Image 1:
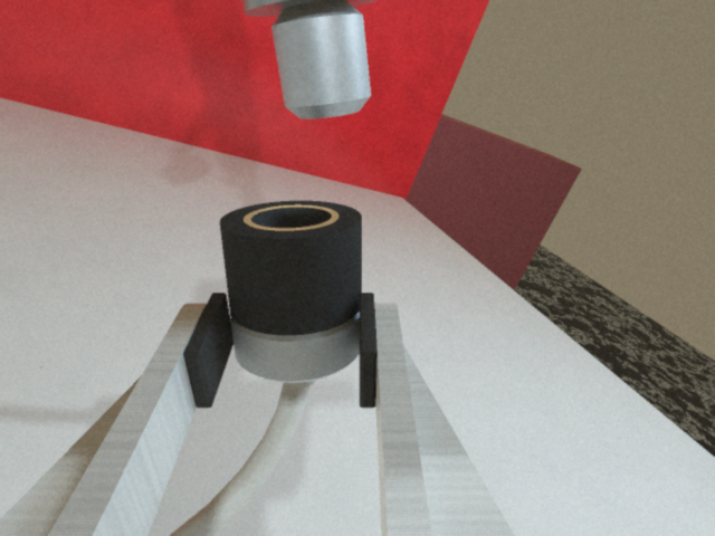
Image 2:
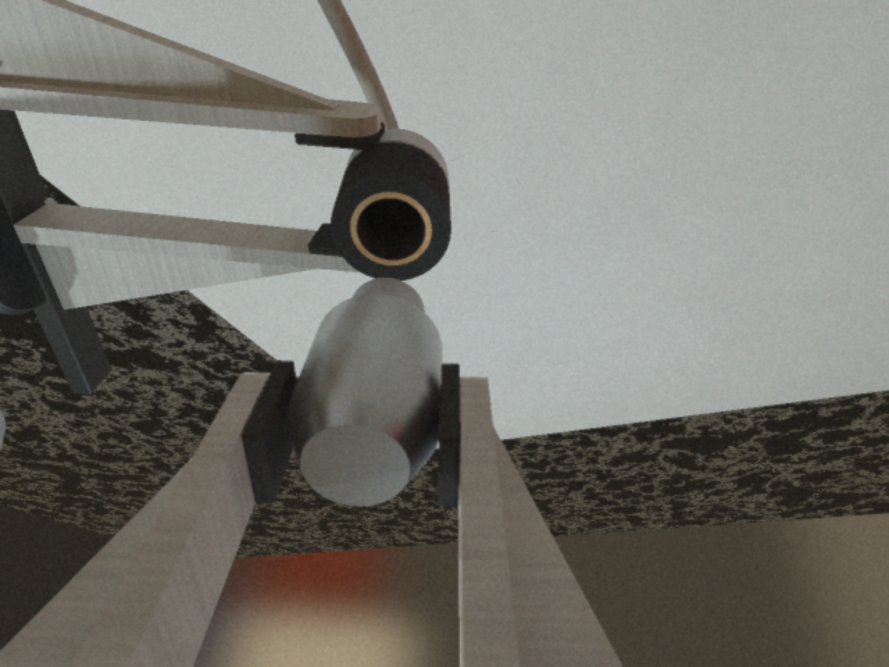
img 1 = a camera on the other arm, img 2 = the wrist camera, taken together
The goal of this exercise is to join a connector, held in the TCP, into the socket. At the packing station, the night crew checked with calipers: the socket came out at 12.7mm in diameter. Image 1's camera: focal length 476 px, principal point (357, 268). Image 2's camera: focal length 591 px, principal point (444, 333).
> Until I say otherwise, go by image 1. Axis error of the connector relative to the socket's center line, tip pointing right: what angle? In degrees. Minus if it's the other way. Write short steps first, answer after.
Tip at (329, 114)
10 mm back along its center line: (319, 38)
If it were straight, that would be at (327, 38)
The difference has a component of 8.2 px left
At about 7.26 px/mm, that's 8.2 / 7.26 = 1.1 mm
Its back end leans asin(1.1 / 10) = 6° that way, so its tip points right
=> 6
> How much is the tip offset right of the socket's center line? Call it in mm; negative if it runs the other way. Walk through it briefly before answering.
Tip at (329, 114), socket at (291, 217)
Gap along the axis ≈ 15.4 mm
Pushed straight in, it lands at (332, 216)
Its miss has a component of 40.6 px right
Scale that way ≈ 6.37 px/mm
Offset = 40.6 / 6.37 = 6.4 mm
=> 6.4
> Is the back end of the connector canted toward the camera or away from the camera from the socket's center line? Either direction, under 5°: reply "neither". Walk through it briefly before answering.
Tip at (329, 114)
10 mm back along its center line: (319, 38)
If it were straight, that would be at (327, 38)
The difference has a component of 0.1 px toward the camera
At about 0.63 px/mm, that's 0.1 / 0.63 = 0.2 mm
Its back end leans asin(0.2 / 10) = 1° that way, so its tip points away from the camera
=> neither
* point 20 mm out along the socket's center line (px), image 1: (283, 80)
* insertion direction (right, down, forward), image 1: [0.01, 0.93, 0.37]
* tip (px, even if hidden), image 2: (388, 306)
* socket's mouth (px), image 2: (391, 230)
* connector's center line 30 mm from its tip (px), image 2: (365, 419)
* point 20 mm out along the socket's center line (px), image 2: (383, 289)
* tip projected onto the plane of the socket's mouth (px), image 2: (393, 260)
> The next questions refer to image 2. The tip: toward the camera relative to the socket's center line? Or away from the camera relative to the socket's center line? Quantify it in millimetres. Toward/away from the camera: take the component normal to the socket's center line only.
away, 6.3 mm
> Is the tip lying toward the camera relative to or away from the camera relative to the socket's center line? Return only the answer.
away
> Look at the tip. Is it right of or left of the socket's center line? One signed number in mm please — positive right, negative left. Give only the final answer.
1.1
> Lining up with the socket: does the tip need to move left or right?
left
